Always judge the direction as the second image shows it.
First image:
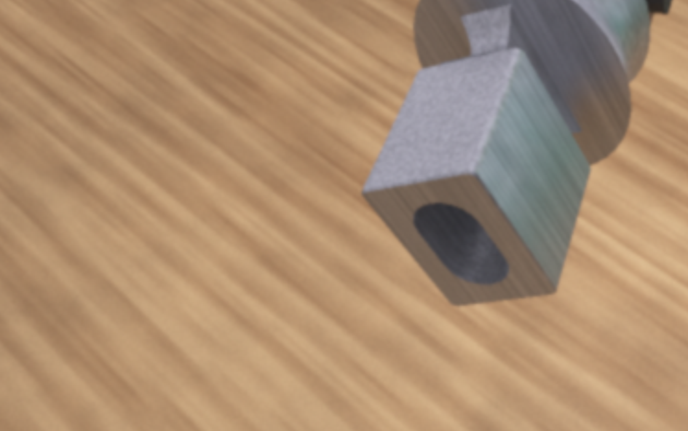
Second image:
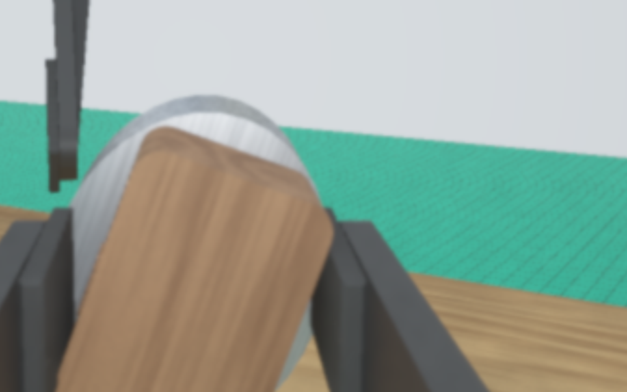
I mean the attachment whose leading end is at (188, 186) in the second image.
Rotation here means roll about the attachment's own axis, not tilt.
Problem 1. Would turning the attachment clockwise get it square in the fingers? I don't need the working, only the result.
no

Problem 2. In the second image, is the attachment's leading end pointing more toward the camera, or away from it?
away

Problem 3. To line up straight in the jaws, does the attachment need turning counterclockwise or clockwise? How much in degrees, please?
counterclockwise, 20°
